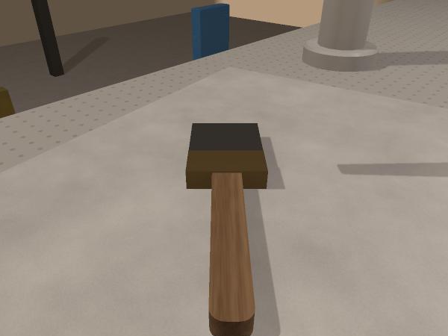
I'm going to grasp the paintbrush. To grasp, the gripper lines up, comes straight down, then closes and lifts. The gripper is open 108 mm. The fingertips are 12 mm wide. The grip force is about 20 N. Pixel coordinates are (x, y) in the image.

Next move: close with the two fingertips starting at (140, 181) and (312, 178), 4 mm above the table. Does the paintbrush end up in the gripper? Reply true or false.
true
